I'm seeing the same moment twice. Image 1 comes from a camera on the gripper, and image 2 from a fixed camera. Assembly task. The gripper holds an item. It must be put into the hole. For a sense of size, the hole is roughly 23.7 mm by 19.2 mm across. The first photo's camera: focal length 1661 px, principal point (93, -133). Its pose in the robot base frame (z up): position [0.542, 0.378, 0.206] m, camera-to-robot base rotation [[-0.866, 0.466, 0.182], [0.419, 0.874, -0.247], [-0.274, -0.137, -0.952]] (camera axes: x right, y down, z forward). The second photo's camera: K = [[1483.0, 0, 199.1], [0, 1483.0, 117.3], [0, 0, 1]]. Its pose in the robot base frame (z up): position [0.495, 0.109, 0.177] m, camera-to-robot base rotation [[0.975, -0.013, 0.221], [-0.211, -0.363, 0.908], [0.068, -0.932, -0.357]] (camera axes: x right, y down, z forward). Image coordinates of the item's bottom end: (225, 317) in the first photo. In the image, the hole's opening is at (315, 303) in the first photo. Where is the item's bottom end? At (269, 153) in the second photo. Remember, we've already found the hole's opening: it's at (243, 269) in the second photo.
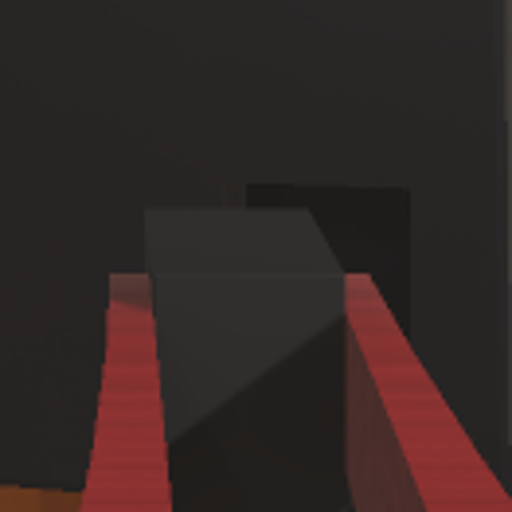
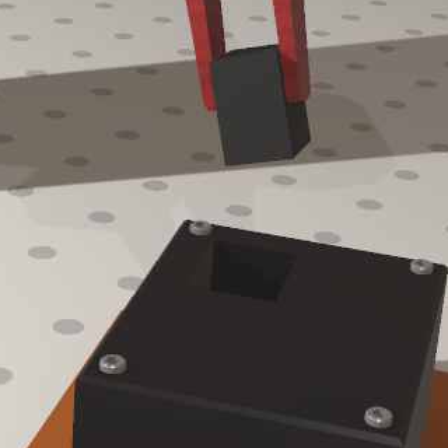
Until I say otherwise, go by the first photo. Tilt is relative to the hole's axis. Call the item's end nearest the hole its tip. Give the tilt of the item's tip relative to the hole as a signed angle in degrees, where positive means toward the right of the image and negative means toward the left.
-15.7°
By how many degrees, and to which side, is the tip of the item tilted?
15.7° to the left
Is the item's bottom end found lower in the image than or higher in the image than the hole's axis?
higher
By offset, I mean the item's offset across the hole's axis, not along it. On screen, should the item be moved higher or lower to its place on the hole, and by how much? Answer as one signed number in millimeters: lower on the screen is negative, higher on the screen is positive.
-1.9 mm
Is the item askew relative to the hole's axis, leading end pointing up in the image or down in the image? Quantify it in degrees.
up, 9.3°
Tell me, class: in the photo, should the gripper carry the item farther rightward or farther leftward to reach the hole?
It should carry it farther rightward.
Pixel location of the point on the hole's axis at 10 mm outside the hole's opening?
(299, 315)
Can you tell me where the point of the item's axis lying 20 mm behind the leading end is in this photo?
(247, 395)
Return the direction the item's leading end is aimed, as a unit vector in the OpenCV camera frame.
[0.00, -0.02, 1.00]
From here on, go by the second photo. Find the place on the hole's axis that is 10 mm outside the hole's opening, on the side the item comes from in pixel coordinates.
(247, 227)
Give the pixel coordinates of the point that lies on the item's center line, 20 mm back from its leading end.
(254, 58)
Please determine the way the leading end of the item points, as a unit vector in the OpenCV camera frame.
[0.16, 0.98, 0.14]
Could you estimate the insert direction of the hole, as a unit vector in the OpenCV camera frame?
[-0.07, 0.93, 0.36]
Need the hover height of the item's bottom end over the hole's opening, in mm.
28.4 mm
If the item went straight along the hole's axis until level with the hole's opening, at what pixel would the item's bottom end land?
(257, 276)
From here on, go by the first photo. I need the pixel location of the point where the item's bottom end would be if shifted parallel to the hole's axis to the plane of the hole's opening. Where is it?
(280, 283)
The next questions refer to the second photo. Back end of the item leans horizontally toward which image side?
Left
